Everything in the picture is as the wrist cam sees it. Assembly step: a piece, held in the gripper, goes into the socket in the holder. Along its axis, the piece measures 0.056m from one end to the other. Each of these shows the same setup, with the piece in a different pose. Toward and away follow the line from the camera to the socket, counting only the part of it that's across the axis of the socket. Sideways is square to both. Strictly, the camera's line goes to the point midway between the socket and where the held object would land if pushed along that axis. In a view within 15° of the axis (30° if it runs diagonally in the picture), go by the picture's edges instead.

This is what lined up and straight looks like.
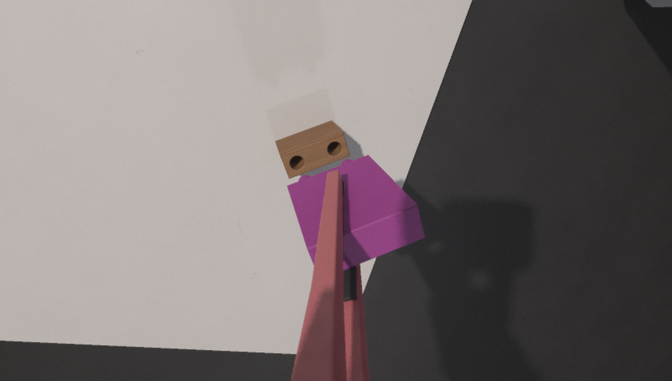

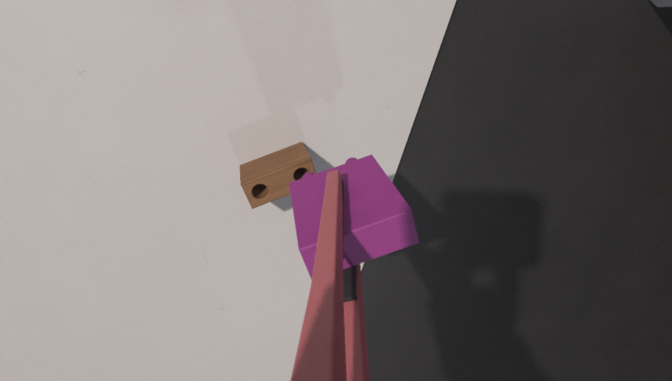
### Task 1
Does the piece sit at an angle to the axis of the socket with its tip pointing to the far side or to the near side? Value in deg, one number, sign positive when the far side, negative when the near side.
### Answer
0
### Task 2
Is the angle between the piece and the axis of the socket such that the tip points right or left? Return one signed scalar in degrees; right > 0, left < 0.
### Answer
+4
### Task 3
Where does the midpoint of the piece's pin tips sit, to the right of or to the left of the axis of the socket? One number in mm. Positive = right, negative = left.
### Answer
+20.5
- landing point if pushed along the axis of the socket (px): (327, 166)
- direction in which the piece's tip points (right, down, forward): [-0.17, -0.42, 0.89]
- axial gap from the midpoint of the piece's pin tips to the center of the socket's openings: 5.6 mm

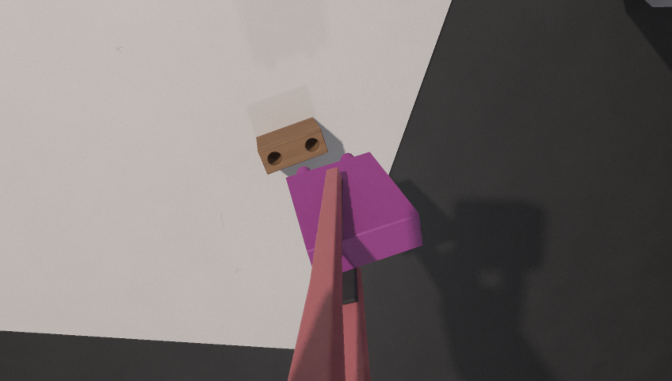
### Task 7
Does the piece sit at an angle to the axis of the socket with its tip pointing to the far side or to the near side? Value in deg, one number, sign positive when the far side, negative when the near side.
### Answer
-5
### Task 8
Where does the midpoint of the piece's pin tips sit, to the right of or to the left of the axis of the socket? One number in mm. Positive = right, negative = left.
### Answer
+9.8
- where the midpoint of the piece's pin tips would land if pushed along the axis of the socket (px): (314, 145)
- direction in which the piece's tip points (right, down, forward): [-0.24, -0.47, 0.85]
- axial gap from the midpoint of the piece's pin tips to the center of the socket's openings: 27.1 mm

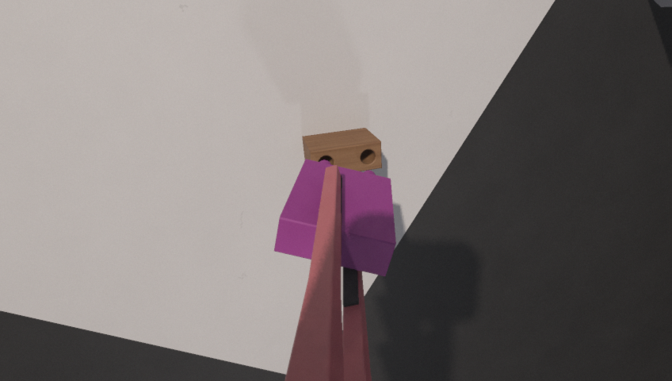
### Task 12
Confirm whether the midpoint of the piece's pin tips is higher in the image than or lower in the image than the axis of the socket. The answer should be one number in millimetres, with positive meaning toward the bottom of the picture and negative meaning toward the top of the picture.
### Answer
+2.1
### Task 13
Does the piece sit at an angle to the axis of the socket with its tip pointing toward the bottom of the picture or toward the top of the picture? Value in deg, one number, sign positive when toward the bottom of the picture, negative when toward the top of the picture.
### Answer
-2
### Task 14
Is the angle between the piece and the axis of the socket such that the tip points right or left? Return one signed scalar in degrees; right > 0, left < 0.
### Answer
+18
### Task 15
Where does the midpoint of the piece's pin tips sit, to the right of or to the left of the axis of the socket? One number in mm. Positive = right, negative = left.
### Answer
-2.0
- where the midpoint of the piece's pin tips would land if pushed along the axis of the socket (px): (342, 165)
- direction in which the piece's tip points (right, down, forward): [0.09, -0.43, 0.90]
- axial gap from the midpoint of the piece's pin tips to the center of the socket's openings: 6.9 mm

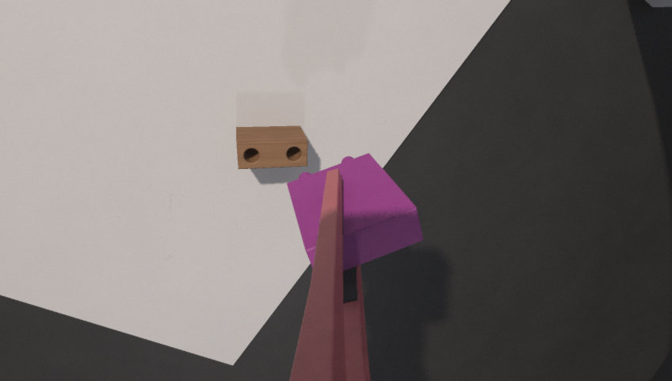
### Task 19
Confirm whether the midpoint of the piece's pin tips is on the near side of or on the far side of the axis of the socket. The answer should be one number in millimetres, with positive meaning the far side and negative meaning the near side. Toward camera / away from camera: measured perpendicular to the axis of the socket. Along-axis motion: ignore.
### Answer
+6.9
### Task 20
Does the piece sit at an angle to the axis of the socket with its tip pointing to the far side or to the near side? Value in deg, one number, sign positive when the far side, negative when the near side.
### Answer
0
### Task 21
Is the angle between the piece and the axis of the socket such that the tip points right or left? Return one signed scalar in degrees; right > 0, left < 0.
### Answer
0
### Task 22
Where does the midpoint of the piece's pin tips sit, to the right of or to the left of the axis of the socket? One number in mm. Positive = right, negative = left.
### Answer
+18.5
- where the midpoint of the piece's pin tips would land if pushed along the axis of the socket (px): (317, 153)
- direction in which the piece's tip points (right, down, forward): [-0.22, -0.42, 0.88]
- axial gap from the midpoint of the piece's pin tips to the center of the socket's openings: 19.2 mm

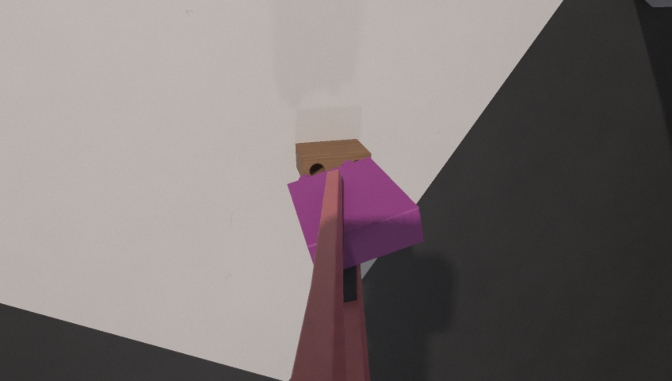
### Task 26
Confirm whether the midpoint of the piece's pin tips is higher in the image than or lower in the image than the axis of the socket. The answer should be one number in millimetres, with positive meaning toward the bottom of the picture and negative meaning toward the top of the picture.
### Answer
-3.0
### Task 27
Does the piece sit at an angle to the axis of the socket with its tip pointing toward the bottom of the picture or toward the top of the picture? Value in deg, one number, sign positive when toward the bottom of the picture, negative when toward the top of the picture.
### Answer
0
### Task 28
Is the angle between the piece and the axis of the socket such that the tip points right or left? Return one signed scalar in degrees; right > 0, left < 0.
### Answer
0
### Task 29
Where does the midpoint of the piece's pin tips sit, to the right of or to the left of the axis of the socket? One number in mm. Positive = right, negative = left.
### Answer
-7.6
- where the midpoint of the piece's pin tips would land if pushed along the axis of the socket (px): (320, 164)
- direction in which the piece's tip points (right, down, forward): [-0.23, -0.39, 0.89]
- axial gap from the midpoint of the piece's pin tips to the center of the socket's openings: 11.3 mm

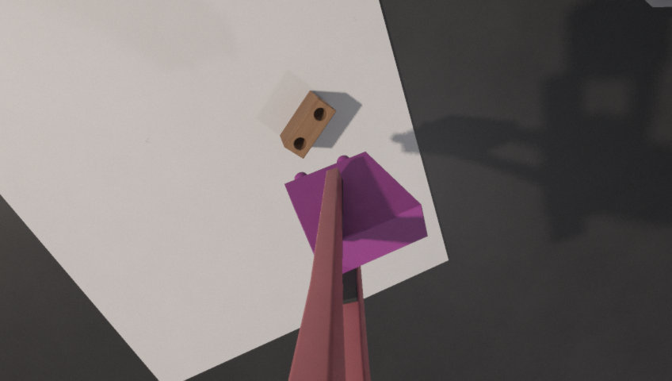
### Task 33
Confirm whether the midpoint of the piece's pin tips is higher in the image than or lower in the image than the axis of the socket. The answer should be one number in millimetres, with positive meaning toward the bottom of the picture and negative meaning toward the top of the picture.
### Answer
+3.7
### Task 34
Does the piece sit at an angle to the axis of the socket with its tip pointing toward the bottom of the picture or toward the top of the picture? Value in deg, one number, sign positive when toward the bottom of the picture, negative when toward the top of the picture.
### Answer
-3
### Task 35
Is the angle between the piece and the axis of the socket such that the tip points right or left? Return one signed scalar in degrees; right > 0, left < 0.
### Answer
-4
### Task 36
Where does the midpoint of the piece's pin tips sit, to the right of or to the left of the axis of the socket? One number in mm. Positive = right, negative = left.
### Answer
-4.0
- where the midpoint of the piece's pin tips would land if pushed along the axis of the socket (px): (303, 136)
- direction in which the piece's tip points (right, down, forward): [-0.29, -0.42, 0.86]
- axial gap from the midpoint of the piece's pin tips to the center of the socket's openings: 49.8 mm

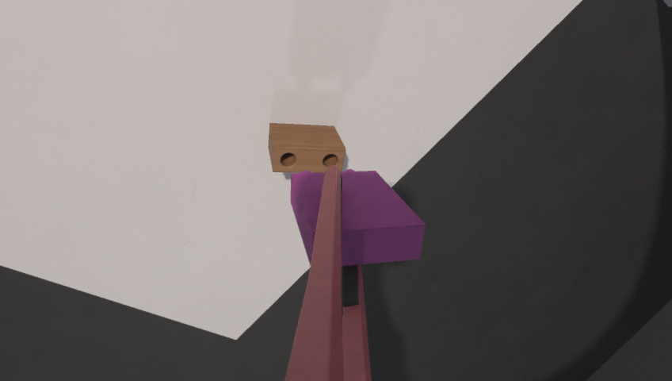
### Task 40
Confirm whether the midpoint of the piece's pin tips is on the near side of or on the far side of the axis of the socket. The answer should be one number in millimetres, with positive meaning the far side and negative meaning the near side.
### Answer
+2.6
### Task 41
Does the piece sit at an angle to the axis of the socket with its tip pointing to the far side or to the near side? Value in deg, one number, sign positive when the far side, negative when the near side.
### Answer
+10
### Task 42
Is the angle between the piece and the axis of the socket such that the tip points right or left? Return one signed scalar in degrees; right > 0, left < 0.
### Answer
-4
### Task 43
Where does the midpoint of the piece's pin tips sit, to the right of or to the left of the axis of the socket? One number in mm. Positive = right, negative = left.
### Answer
+4.6
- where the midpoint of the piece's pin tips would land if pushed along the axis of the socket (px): (321, 162)
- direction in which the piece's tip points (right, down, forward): [-0.23, -0.39, 0.89]
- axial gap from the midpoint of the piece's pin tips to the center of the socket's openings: 11.3 mm
